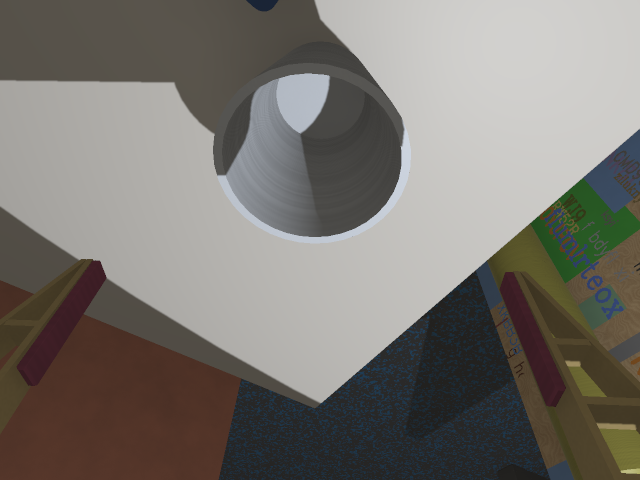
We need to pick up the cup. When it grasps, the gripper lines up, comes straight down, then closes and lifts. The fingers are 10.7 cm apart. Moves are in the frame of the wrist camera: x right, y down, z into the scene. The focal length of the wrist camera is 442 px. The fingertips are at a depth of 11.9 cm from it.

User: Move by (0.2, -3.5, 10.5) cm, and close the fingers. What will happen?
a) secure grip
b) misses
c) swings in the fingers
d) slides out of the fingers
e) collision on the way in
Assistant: d

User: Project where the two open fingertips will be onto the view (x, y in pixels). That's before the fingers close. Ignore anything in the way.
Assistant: (208, 186) and (419, 191)
